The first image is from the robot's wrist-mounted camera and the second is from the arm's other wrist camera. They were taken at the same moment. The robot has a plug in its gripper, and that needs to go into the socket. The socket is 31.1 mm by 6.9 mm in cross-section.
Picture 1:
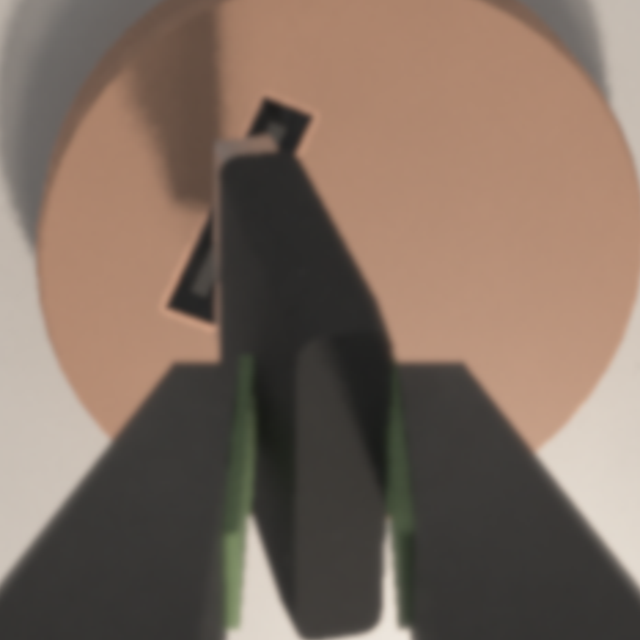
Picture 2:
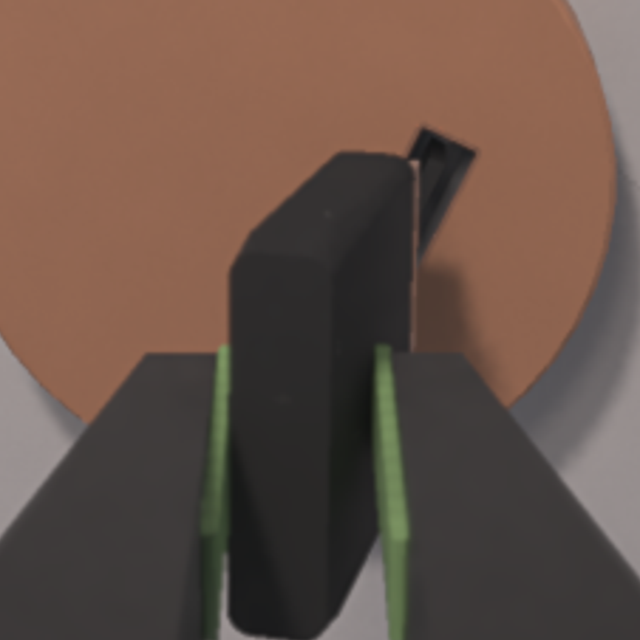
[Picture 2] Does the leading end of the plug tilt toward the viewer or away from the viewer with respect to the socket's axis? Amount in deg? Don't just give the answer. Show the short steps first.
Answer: Leading end at [385, 296]
30 mm back along its center line: [321, 388]
If it were straight, that would be at [371, 415]
The difference has a component of 18.4 px toward the viewer
At about 9.92 px/mm, that's 18.4 / 9.92 = 1.9 mm
Its tail end leans asin(1.9 / 30) = 4° that way, so its leading end points away from the viewer
Answer: away, 4°
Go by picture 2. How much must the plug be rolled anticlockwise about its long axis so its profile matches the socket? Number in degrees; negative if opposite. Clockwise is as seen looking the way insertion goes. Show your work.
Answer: Across its leading end, its midline runs from [356, 294] to [415, 299]
Matched to the socket, that would run from [359, 282] to [412, 311]
So it's rolled about 25° anticlockwise
Answer: -25
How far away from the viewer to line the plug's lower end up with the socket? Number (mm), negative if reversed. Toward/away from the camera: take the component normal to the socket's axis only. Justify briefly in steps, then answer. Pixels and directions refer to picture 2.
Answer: Picture 2: leading end at [385, 296], socket at [390, 254]
Picture 1: leading end at [242, 256], socket at [238, 213]
Let g be the gap along the axis, d the offset away from picture 2's camera, and s the offset to the right in picture 2
s ≈ 0.0 mm
In picture 2 it looks 4.6 mm out along the axis: 0.34 g + 0.94 d = 4.6
In picture 1 it looks 5.1 mm out along the axis: 0.39 g - 0.9 d - 0.16 s = 5.1
Solving: g = 13.3 mm, d = 0.1 mm
Answer: -0.1
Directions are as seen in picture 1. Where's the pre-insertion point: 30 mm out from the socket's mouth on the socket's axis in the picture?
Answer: [249, 323]
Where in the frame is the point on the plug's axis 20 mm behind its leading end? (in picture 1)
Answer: [280, 346]
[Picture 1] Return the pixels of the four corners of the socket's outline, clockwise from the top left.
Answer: [263, 94], [315, 115], [213, 327], [163, 308]
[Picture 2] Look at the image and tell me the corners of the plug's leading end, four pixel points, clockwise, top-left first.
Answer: [359, 156], [419, 160], [412, 433], [353, 427]
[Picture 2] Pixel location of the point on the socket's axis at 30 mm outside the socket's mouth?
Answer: [378, 358]
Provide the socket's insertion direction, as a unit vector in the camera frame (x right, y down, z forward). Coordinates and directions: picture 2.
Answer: [0.09, -0.27, 0.96]
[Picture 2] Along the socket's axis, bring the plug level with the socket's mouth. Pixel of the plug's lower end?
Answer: [390, 255]
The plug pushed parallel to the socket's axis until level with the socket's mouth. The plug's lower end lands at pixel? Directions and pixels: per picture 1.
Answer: [237, 213]
